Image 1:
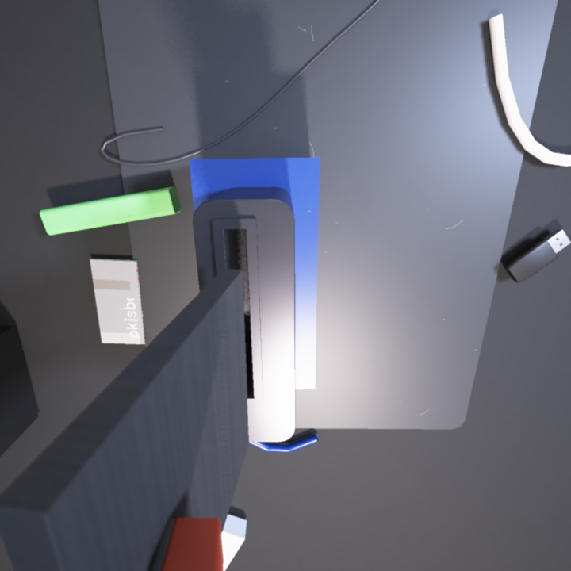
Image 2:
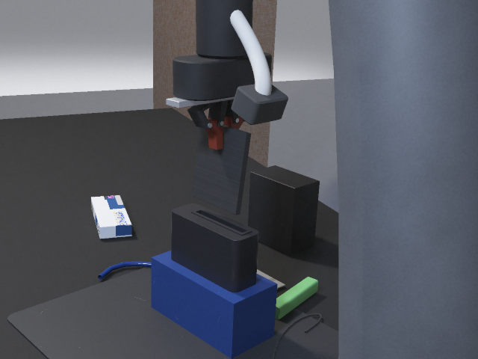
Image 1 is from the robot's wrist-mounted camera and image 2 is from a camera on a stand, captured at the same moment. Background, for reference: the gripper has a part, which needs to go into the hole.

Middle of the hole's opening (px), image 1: (240, 321)
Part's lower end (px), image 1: (237, 363)
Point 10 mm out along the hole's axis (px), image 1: (236, 333)
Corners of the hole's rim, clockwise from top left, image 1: (223, 229), (245, 229), (254, 398), (235, 398)
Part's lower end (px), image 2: (214, 204)
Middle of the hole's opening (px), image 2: (220, 220)
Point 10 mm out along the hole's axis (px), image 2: (220, 211)
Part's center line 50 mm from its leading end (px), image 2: (220, 157)
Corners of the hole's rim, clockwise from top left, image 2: (195, 211), (200, 209), (247, 230), (241, 232)
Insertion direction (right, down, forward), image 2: [-0.04, 0.94, 0.33]
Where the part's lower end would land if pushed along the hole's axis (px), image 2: (214, 218)
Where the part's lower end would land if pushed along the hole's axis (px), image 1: (242, 342)
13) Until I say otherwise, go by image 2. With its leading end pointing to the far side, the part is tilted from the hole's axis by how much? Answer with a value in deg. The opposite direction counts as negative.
-5
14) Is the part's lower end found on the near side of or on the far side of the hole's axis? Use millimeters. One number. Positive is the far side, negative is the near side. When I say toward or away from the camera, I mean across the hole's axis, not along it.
6.3
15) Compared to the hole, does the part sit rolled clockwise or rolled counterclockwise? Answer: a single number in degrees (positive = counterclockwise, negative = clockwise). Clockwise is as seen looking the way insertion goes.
-1
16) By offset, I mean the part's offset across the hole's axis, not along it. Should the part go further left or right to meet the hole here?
right
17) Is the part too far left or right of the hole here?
left
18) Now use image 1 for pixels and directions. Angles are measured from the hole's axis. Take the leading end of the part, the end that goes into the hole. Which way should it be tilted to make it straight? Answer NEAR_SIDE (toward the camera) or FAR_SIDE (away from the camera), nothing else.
FAR_SIDE
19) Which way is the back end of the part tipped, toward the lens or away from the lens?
Away from the lens
